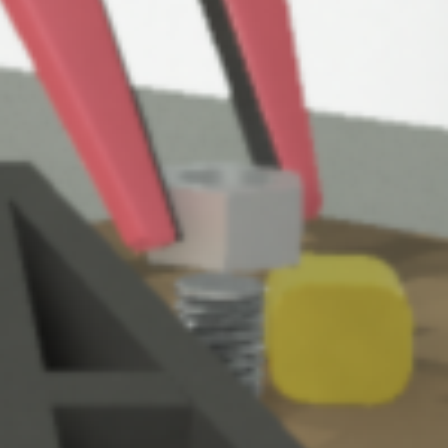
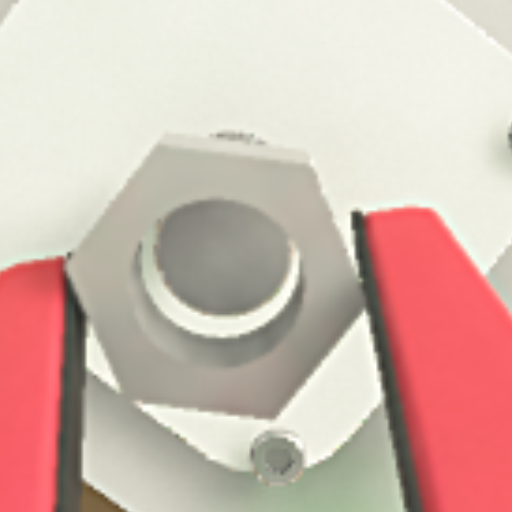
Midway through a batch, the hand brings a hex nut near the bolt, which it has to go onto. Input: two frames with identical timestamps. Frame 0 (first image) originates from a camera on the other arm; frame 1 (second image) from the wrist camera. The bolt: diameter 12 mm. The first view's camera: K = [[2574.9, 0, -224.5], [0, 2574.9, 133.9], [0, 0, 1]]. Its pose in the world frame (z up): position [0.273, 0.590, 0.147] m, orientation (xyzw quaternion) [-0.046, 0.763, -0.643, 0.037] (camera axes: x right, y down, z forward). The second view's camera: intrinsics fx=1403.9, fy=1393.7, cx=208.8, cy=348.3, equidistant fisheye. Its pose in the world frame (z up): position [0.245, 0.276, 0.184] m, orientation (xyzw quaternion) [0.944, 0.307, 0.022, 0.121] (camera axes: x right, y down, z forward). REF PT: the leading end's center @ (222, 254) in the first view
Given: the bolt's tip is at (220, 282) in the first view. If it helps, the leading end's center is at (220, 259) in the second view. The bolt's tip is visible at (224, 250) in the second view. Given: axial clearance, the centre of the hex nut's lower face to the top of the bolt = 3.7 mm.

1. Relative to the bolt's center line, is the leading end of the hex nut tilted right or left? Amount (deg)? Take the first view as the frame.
0 deg
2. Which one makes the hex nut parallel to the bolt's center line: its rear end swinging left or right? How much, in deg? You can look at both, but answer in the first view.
0 deg
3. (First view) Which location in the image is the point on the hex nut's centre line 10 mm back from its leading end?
(225, 179)
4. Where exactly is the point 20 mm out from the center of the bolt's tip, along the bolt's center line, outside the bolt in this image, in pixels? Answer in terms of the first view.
(225, 131)
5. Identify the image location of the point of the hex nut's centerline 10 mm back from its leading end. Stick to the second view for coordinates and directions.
(216, 284)
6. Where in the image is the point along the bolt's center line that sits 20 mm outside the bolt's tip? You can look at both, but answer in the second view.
(217, 301)
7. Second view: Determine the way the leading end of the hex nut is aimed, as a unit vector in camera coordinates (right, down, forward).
[0.03, -0.24, 0.97]
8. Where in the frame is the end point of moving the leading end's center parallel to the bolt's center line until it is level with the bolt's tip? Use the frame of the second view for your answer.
(221, 251)
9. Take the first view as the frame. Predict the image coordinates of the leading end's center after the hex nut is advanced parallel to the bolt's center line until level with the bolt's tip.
(221, 282)
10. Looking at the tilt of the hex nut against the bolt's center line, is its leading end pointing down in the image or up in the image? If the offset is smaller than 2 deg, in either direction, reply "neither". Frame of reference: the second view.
neither
